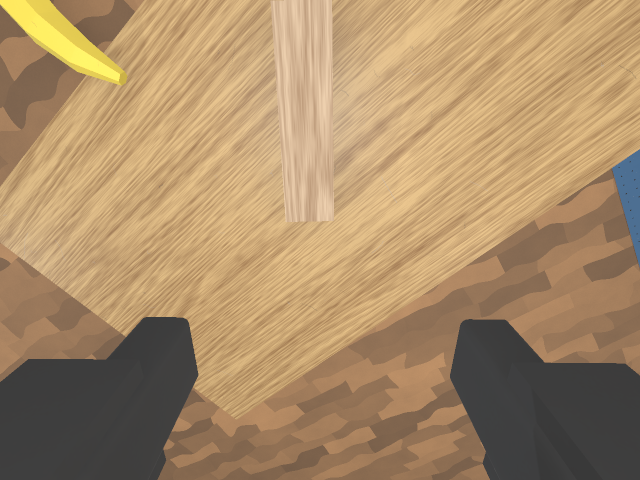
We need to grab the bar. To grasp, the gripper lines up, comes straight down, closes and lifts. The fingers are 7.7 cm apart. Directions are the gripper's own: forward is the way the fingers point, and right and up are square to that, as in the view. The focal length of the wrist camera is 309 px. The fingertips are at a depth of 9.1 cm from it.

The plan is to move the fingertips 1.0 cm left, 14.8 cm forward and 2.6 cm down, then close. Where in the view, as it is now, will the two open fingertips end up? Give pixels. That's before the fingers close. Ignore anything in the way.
(260, 242) and (360, 242)

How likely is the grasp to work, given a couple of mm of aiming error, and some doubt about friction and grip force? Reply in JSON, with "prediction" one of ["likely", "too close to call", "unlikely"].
{"prediction": "unlikely"}

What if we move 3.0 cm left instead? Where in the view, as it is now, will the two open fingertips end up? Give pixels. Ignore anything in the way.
(93, 348) and (352, 350)

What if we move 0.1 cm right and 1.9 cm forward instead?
(216, 312) and (434, 313)

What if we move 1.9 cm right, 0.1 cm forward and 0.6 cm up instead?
(257, 331) and (522, 333)

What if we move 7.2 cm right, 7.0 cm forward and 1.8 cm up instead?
(393, 220) and (552, 221)
